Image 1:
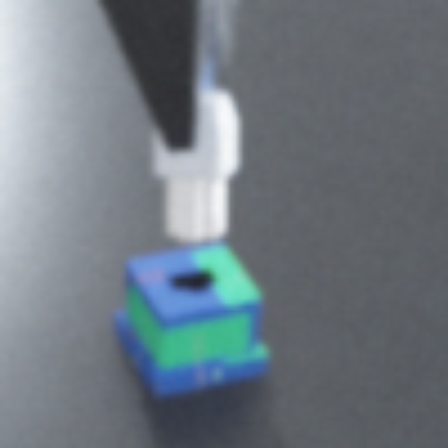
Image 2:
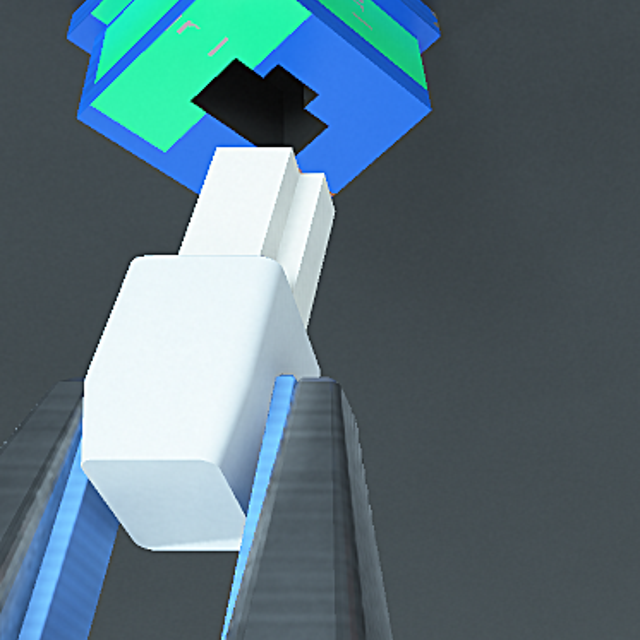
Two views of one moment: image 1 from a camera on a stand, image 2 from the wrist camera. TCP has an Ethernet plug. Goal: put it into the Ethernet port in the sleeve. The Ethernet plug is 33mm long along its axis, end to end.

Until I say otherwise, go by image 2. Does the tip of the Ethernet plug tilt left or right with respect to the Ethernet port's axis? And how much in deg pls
Right, 12°

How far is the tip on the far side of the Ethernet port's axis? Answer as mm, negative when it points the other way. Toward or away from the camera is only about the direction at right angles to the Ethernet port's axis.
-1

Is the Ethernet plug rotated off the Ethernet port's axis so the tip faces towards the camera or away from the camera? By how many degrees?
Towards, 10°

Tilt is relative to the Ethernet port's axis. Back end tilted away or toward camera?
away

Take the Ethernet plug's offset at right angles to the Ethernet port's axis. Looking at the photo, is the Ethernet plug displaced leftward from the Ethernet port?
No

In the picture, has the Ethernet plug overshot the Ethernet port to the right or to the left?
It has overshot to the right.

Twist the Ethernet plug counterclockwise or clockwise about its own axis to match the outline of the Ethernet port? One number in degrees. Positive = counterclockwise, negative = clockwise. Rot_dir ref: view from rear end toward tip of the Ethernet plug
+37

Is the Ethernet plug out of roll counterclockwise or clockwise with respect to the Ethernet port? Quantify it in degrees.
Clockwise, 37°

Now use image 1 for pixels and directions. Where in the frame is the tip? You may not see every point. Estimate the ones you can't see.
[195, 233]

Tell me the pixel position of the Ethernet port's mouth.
[192, 279]

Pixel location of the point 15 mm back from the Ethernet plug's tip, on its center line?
[195, 171]

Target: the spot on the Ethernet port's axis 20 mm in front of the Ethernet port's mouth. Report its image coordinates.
[196, 209]

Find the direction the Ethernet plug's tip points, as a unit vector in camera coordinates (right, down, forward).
[0.03, 0.91, 0.41]

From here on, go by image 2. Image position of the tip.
[271, 191]

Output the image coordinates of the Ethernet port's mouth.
[261, 114]

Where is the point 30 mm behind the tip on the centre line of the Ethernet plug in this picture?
[185, 473]

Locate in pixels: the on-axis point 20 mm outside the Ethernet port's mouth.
[260, 236]

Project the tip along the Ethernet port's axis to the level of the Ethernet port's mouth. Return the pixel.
[270, 109]

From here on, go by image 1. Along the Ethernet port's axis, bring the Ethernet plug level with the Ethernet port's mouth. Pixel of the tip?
[193, 282]
